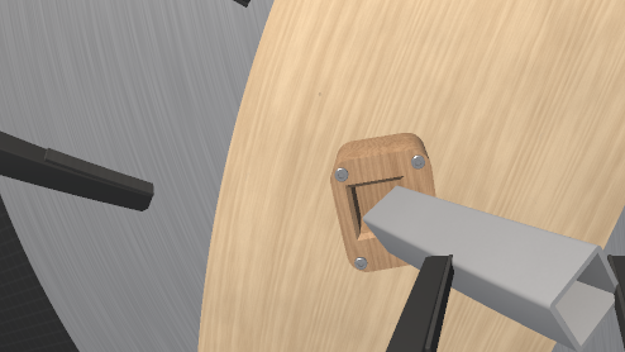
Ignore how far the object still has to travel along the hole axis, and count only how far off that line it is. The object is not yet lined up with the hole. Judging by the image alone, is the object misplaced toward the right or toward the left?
Toward the right
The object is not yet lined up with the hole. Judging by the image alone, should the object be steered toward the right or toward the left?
Toward the left
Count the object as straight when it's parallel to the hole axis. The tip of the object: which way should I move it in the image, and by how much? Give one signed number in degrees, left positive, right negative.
-25.0°
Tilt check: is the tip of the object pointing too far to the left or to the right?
left
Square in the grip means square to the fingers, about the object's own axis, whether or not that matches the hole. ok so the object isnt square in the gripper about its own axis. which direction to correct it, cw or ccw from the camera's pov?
cw
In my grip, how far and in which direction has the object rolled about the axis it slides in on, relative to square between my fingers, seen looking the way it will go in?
33.6° counterclockwise
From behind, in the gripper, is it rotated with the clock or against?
against
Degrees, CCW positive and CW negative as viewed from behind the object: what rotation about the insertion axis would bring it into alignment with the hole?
-25.2°
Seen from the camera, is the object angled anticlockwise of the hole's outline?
Yes
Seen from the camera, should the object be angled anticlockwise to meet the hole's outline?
No
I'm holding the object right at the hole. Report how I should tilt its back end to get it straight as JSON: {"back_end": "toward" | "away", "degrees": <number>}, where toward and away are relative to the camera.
{"back_end": "away", "degrees": 8.4}
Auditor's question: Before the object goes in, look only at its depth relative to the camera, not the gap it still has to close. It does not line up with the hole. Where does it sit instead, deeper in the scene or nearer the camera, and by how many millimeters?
Nearer the camera, 2 mm
